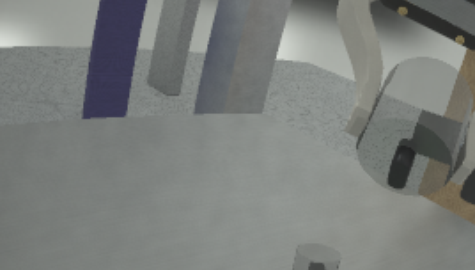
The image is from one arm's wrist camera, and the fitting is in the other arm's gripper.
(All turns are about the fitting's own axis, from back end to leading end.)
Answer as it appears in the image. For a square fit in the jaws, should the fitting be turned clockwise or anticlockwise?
clockwise
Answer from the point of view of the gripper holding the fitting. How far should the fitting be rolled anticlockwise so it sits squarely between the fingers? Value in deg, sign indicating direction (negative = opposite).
14.2
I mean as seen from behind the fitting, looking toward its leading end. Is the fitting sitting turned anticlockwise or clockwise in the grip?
clockwise
